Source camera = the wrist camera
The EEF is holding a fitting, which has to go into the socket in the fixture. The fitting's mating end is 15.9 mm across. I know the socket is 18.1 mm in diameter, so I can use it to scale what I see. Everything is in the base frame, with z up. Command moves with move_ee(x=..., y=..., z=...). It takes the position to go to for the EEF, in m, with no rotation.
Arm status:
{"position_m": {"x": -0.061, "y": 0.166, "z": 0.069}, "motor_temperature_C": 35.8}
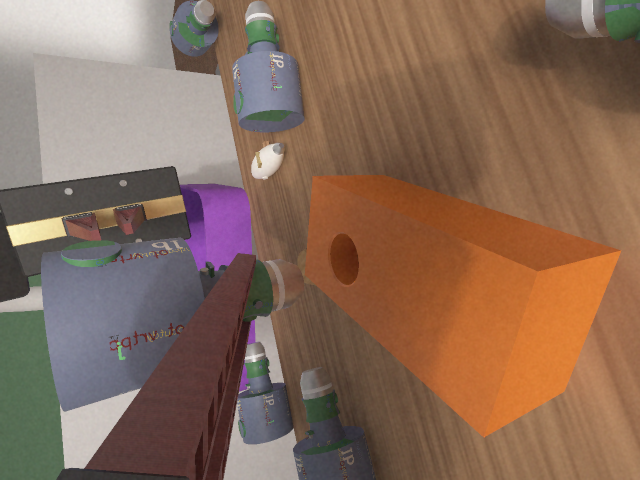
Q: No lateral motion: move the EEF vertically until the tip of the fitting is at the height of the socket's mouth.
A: move_ee(x=-0.061, y=0.166, z=0.051)
